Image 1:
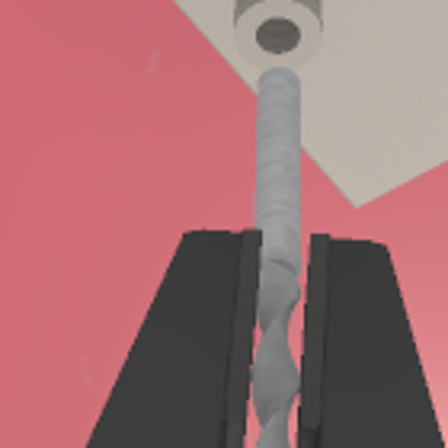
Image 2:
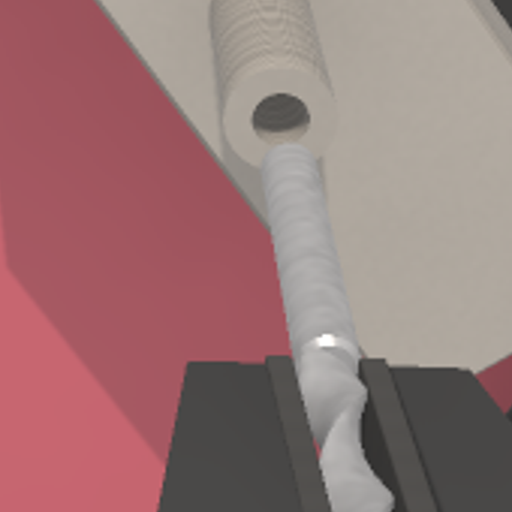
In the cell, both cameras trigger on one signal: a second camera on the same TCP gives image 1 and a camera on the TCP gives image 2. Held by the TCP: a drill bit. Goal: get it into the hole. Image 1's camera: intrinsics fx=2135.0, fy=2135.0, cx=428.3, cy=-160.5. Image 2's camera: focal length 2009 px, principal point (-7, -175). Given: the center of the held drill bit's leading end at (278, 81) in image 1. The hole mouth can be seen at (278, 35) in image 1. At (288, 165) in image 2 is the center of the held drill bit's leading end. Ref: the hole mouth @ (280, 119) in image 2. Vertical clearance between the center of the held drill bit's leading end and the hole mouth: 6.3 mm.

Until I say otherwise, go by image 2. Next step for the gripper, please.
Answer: It's lined up and straight, so push it straight in.
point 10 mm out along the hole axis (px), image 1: (277, 110)
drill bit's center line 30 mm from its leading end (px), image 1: (276, 349)
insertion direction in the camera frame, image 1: [-0.06, -0.52, 0.85]
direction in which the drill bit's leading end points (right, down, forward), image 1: [-0.06, -0.52, 0.85]
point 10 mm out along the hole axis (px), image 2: (295, 193)
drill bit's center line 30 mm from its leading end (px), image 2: (347, 457)
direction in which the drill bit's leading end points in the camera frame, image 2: [0.05, -0.30, 0.95]
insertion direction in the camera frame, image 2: [0.05, -0.30, 0.95]
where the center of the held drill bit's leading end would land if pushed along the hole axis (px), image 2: (279, 120)
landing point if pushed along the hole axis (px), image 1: (279, 35)

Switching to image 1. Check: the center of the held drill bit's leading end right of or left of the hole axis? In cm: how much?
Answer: right, 0.01 cm

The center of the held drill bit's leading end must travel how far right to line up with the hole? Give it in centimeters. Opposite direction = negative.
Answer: -0.01
